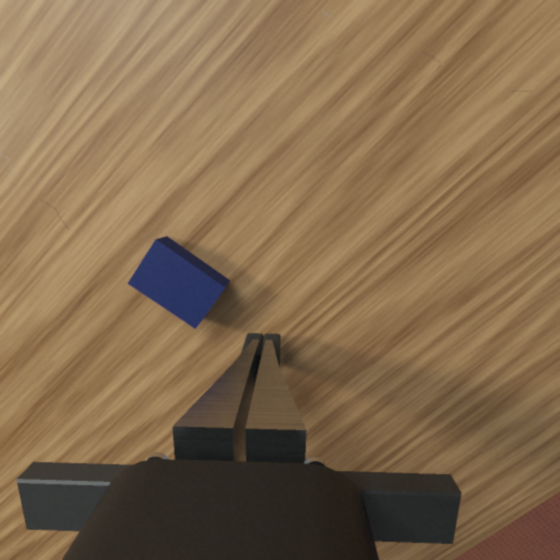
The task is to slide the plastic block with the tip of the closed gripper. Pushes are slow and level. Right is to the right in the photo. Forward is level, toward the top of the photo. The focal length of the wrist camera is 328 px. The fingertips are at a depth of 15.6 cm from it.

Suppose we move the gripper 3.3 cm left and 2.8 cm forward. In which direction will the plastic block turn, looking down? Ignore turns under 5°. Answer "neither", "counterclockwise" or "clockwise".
neither
